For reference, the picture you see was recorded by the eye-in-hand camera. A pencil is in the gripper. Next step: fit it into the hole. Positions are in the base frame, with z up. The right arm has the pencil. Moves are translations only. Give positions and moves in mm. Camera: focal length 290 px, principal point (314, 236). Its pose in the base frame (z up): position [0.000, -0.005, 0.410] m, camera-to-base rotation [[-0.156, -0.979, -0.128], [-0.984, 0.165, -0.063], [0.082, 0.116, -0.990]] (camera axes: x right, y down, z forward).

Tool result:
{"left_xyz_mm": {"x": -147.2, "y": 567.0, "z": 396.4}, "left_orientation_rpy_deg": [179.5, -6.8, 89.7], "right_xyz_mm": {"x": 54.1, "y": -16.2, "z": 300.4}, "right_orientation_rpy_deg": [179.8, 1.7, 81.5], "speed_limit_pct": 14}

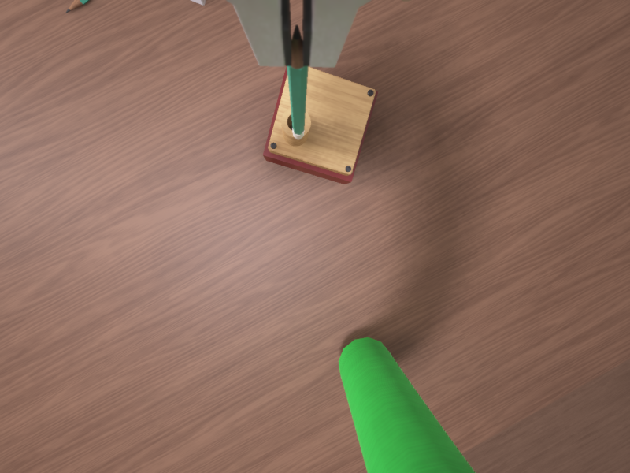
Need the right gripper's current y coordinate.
-16.2
